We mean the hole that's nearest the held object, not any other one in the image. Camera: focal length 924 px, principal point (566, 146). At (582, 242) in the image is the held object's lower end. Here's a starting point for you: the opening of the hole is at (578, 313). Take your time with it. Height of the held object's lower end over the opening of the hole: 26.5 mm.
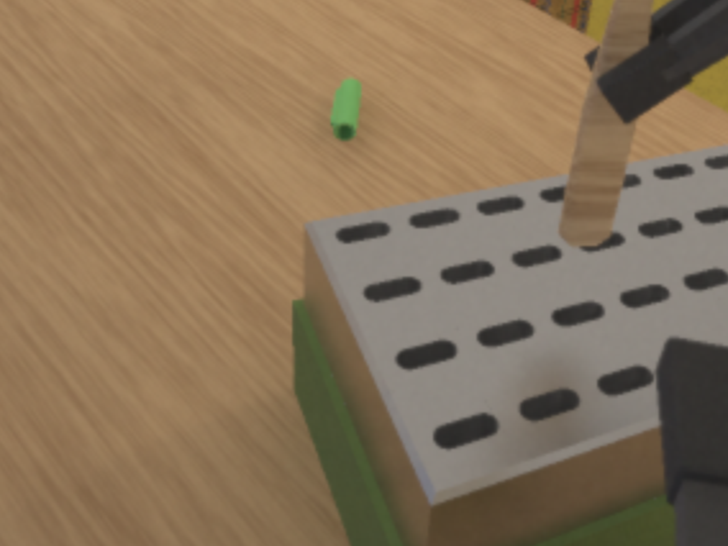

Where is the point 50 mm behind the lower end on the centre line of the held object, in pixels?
(613, 98)
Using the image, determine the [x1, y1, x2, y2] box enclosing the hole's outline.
[551, 301, 605, 327]
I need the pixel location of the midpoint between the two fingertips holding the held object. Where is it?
(604, 90)
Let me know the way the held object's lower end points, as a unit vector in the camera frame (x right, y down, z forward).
[-0.15, 0.83, 0.54]
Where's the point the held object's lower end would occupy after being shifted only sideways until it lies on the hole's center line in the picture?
(592, 248)
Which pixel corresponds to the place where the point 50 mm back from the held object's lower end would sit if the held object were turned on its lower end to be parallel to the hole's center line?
(613, 98)
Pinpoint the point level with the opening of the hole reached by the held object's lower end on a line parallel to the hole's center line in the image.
(568, 308)
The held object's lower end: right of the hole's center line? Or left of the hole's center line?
left
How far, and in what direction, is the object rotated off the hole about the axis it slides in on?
15 degrees clockwise
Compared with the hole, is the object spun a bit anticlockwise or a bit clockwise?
clockwise
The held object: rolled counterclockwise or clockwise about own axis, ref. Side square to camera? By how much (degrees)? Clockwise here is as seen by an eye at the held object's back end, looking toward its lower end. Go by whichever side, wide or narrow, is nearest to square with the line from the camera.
counterclockwise, 22 deg
